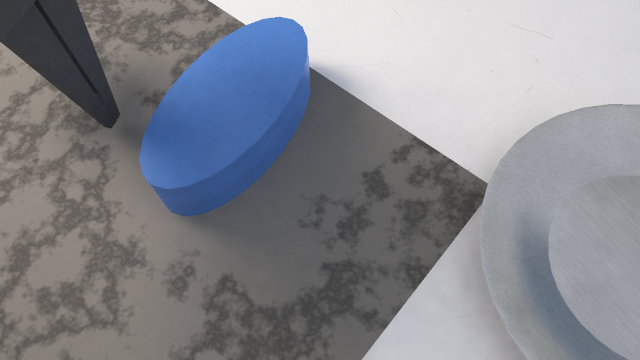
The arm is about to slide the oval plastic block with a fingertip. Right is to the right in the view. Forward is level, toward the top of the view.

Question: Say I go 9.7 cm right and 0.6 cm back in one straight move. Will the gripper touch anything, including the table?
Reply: Yes
